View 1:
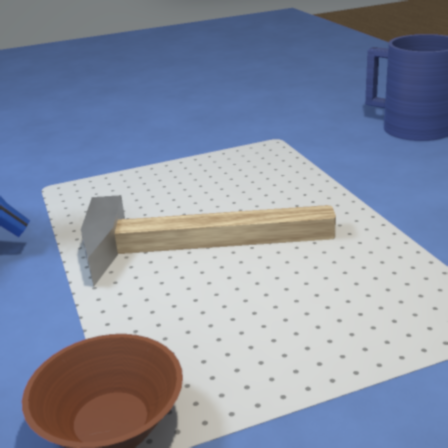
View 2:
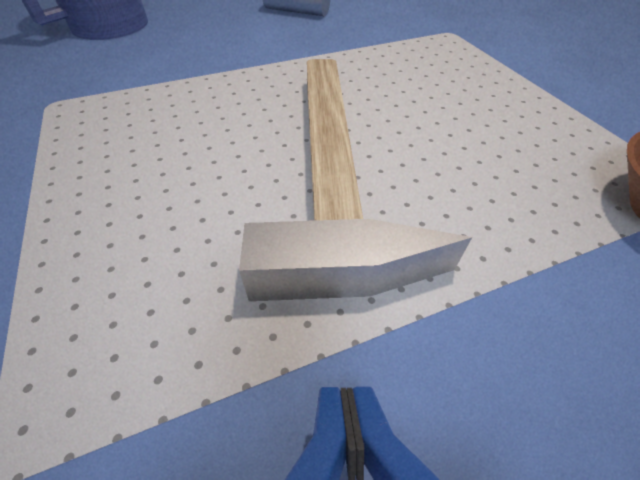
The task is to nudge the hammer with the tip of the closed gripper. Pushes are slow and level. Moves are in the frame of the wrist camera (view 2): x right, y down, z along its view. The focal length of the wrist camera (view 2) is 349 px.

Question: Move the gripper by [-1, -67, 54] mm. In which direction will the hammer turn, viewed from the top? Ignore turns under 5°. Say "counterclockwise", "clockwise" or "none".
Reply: none
